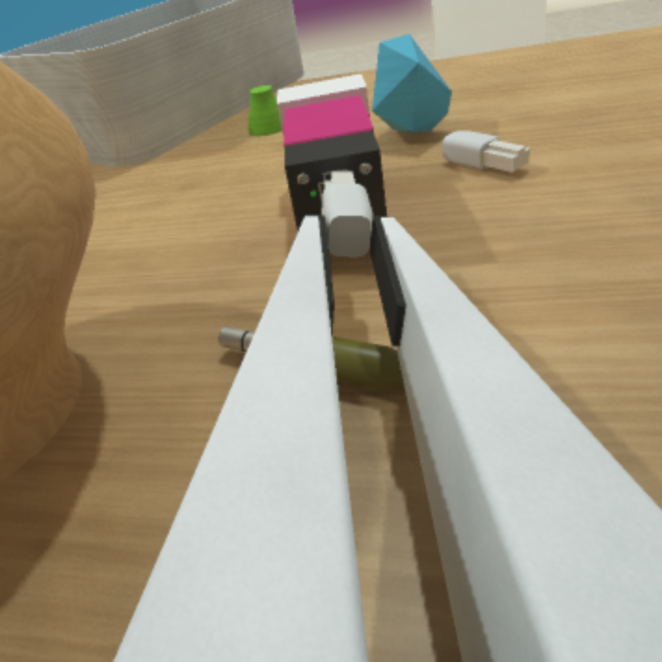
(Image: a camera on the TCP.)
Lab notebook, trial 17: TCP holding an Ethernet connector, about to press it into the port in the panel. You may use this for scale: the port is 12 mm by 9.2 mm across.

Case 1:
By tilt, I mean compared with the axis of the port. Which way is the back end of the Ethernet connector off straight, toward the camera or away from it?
Toward the camera, by 4°.
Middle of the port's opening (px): [338, 188]
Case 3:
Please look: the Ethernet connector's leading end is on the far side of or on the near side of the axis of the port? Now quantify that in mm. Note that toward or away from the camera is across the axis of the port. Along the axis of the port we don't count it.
2.2 mm to the near side
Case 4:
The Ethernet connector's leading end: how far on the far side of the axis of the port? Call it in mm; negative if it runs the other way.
-2.2
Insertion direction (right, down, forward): [0.04, -0.50, 0.86]
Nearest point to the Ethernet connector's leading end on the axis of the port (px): [339, 194]
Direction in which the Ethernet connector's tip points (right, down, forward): [0.05, -0.44, 0.89]
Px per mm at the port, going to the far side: 2.7
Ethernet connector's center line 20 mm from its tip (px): [345, 212]
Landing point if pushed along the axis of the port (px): [339, 182]
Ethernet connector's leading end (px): [340, 188]
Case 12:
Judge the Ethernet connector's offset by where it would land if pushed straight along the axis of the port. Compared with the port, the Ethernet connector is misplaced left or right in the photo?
Right
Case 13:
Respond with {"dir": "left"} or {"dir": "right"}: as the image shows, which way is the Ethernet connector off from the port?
{"dir": "right"}
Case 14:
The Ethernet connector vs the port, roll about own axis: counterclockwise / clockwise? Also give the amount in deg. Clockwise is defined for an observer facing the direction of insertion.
11° clockwise
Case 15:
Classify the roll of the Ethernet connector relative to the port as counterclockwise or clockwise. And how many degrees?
11° clockwise
